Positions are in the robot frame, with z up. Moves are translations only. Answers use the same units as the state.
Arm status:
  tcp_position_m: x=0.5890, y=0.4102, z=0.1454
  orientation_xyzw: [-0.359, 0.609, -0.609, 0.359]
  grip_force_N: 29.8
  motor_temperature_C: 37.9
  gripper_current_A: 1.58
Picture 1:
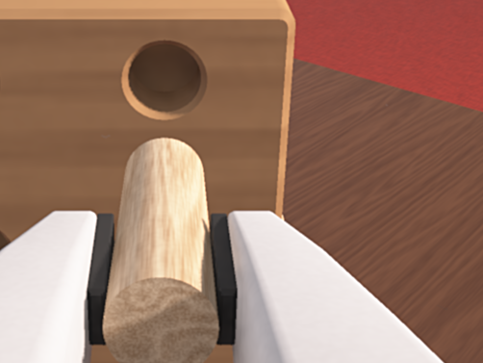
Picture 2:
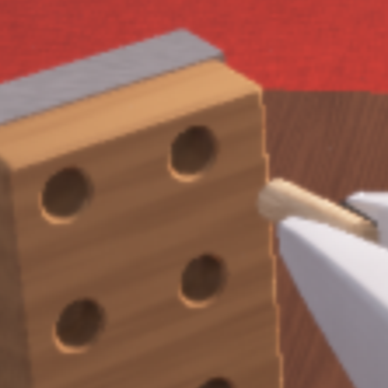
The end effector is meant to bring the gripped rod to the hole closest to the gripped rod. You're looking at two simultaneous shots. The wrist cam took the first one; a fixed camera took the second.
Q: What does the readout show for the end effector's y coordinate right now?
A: 0.4102 m
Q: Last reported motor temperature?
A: 37.9 C
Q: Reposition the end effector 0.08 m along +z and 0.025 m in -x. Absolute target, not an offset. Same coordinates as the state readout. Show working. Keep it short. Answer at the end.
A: Now at x=0.5890, y=0.4102, z=0.1454
Move by x=-0.0250, y=0.0000, z=0.0800
x: 0.5890 - 0.0250 = 0.5640
y: 0.4102 + 0.0000 = 0.4102
z: 0.1454 + 0.0800 = 0.2254
Final answer: x=0.5640, y=0.4102, z=0.2254
